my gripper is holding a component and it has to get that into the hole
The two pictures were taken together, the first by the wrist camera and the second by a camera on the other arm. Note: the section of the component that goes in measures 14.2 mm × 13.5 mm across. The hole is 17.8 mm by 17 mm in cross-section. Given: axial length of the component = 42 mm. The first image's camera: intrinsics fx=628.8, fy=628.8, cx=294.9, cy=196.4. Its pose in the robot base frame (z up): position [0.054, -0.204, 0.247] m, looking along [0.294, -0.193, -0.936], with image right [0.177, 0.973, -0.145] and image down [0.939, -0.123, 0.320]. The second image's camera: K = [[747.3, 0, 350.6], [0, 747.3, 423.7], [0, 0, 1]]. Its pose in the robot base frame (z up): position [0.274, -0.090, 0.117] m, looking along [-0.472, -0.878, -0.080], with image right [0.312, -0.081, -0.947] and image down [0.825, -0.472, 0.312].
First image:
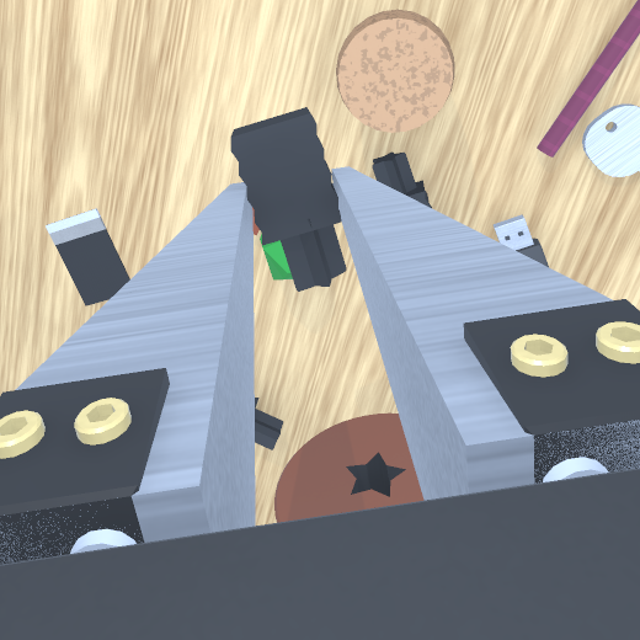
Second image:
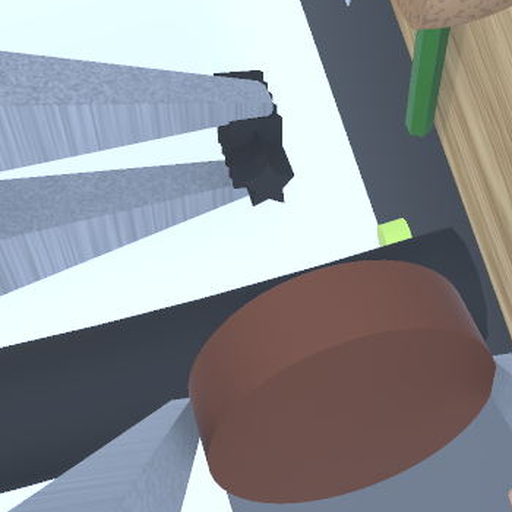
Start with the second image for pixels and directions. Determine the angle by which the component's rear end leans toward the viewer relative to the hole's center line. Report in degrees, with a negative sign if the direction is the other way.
-7

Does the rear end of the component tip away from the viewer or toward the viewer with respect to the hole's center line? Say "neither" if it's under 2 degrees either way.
away

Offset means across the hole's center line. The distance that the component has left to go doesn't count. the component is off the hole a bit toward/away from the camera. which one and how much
away, 5.1 mm

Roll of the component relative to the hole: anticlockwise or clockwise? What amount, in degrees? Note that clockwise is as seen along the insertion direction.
0 degrees
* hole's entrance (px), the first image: (374, 475)
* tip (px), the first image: (319, 279)
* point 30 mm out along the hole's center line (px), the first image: (358, 386)
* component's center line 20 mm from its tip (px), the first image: (296, 207)
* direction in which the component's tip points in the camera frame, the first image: [0.29, 0.93, 0.25]
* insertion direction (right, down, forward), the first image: [0.18, 0.93, 0.31]
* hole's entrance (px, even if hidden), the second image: (344, 362)
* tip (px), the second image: (268, 186)
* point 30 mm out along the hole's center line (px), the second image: (303, 263)
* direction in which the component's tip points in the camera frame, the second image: [0.28, 0.77, -0.57]
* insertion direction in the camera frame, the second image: [0.33, 0.82, -0.47]
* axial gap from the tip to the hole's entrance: 63.2 mm
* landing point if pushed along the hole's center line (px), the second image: (346, 375)
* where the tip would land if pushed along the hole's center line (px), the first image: (356, 476)
